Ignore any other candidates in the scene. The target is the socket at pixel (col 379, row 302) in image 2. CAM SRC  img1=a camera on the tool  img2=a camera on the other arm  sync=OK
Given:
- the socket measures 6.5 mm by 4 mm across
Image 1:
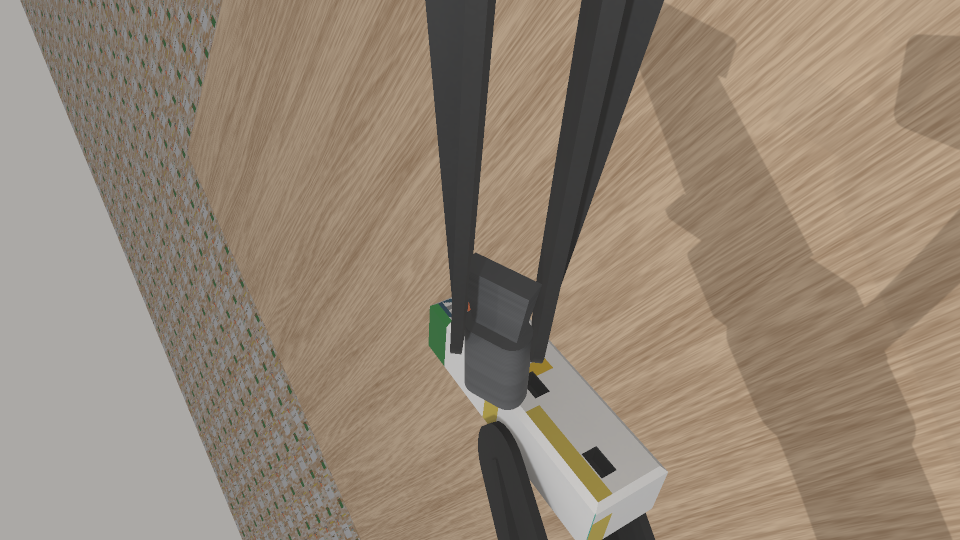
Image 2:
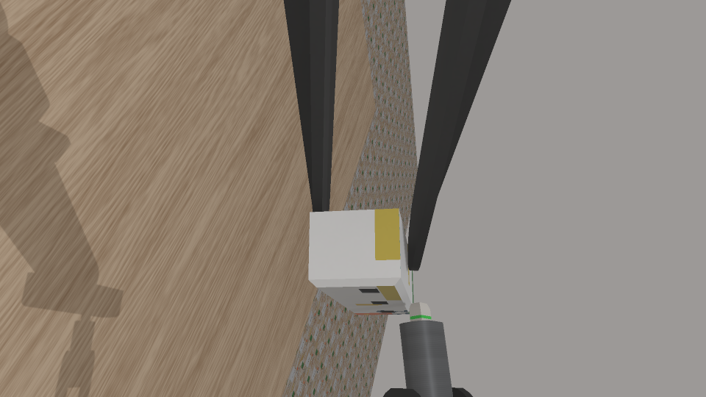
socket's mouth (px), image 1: (534, 384)
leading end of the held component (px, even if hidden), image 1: (494, 399)
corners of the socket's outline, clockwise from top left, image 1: (518, 377), (532, 371), (549, 391), (535, 398)
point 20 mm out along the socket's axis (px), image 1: (545, 322)
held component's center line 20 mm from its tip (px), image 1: (497, 343)
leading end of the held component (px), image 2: (419, 303)
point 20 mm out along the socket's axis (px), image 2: (381, 385)
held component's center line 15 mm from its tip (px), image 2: (426, 364)
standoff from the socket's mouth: 0.000 m
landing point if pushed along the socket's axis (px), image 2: (418, 302)
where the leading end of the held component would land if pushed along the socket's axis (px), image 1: (494, 400)
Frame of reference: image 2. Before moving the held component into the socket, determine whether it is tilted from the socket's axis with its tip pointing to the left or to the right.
left
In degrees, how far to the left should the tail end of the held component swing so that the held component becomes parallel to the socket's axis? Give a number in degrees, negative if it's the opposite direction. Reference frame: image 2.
5
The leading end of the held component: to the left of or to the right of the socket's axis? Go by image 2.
right
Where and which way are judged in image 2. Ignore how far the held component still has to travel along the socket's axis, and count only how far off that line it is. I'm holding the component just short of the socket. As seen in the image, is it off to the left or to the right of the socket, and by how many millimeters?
To the right, 10 mm
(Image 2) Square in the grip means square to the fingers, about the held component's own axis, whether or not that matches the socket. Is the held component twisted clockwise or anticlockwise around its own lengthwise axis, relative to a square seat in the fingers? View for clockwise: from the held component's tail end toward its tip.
clockwise
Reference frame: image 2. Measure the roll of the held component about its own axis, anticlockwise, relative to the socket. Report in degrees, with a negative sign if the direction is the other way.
24
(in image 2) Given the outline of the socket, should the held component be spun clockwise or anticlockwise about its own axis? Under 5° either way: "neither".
clockwise
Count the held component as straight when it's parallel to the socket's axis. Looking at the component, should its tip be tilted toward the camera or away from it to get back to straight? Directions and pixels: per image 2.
toward
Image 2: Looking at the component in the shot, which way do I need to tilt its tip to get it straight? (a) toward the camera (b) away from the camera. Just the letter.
a
